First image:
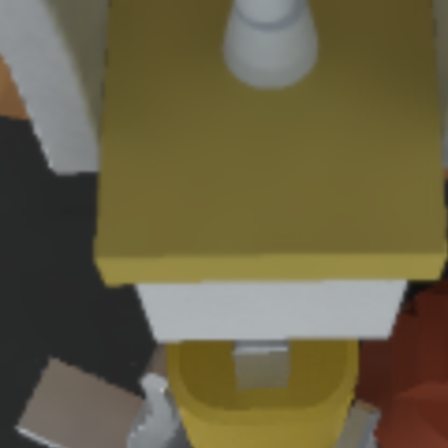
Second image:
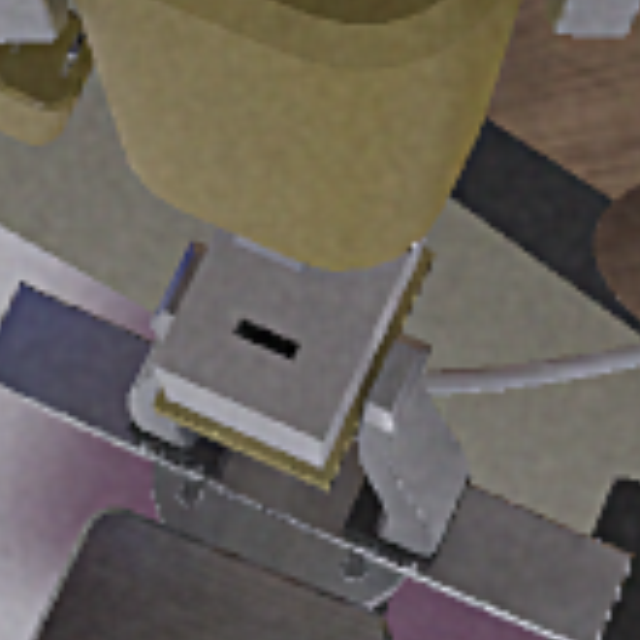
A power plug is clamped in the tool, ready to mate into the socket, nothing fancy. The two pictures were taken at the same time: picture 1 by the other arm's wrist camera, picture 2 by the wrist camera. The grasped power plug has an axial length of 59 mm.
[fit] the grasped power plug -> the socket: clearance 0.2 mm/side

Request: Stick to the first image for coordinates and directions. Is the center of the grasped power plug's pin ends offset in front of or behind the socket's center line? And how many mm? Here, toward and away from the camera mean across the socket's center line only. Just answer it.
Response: Behind, 1 mm
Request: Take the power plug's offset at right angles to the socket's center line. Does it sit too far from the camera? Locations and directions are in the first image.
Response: Yes.
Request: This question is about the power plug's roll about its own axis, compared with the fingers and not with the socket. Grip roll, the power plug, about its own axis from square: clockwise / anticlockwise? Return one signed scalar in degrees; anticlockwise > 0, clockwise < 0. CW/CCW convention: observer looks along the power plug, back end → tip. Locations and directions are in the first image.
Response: -26
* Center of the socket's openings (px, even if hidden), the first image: (270, 187)
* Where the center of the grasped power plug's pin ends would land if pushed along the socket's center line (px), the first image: (256, 178)
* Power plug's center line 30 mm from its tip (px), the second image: (305, 46)
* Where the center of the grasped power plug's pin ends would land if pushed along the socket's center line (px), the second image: (307, 282)
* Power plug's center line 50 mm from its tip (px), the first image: (264, 391)
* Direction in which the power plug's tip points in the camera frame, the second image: [-0.10, 0.17, 0.98]
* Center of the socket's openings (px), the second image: (292, 285)
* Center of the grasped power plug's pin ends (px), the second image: (305, 186)
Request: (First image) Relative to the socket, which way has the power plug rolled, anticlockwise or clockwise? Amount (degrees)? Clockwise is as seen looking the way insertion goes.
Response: 0 degrees
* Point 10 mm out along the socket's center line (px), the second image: (291, 259)
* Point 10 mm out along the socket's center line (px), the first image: (271, 228)
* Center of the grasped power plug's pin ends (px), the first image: (260, 290)
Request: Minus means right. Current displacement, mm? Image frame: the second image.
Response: -2 mm
